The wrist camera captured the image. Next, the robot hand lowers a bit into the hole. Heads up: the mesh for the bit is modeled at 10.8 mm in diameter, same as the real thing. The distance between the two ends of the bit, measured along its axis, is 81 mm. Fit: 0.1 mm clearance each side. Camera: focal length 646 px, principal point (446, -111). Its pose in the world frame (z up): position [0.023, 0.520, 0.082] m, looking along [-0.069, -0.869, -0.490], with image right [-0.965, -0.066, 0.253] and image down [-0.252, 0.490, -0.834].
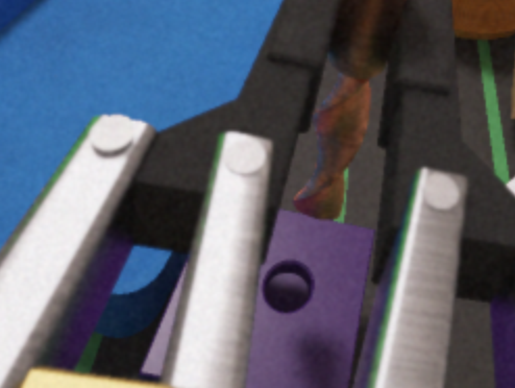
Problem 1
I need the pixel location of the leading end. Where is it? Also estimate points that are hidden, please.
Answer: (316, 207)
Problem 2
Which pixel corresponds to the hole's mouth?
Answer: (288, 285)
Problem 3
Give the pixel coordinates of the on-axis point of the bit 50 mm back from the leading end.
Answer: (362, 39)
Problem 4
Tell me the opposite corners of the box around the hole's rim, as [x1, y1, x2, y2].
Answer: [264, 262, 312, 311]
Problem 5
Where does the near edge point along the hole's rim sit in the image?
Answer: (282, 310)
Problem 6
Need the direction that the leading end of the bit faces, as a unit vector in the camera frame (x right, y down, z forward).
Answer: [-0.26, 0.84, 0.48]
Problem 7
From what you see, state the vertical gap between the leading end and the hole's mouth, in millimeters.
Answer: 28.2 mm
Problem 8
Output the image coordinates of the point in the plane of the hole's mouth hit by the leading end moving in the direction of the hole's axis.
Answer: (298, 278)
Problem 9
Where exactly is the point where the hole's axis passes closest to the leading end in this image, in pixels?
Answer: (306, 214)
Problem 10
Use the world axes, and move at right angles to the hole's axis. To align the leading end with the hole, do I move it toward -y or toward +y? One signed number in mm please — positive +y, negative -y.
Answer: 2.0
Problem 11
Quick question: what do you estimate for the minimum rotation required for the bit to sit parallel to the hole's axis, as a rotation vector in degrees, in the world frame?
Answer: [0, 0, 0]
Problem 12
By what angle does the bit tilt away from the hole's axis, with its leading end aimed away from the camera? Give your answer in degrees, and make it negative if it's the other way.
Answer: 0
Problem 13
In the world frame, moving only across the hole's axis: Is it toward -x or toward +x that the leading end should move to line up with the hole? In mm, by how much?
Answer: +x, 1.7 mm
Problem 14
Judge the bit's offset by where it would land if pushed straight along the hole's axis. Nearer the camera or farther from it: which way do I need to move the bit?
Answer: Nearer the camera.
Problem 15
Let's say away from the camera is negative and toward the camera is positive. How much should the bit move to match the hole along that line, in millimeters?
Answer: +2.0 mm
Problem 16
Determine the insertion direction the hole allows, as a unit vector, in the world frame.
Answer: [0.00, 0.00, -1.00]
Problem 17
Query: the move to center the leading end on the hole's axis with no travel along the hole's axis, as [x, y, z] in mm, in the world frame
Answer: [1.7, 2.0, 0.0]
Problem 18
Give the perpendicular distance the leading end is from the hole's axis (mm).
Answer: 2.7 mm
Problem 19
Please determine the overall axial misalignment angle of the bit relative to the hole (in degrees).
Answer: 1 deg
